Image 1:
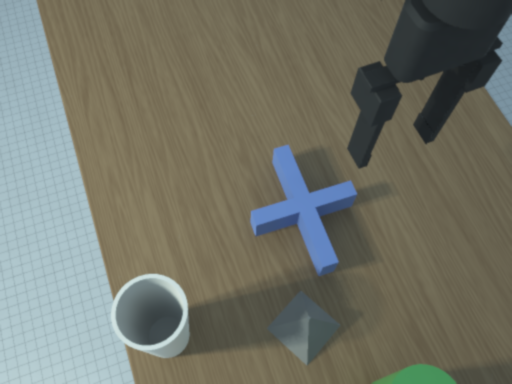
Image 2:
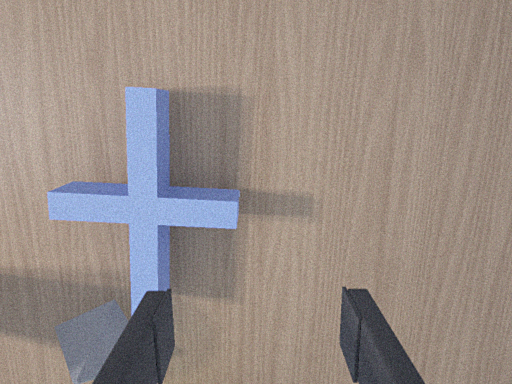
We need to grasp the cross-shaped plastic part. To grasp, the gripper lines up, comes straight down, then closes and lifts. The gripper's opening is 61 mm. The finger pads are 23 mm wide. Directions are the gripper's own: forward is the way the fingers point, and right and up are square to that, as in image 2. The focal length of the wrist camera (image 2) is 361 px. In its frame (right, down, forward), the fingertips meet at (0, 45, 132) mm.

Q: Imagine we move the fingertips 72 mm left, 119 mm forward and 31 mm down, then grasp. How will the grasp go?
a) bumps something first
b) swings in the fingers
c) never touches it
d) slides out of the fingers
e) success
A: e
